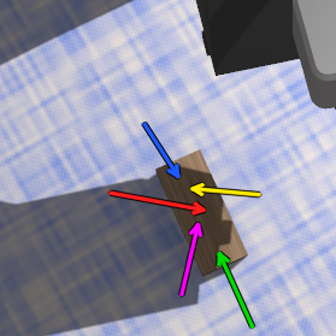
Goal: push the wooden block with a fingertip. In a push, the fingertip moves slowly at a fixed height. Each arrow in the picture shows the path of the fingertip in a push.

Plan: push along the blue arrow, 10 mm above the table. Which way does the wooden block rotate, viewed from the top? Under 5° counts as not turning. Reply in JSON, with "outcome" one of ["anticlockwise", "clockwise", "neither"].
{"outcome": "neither"}
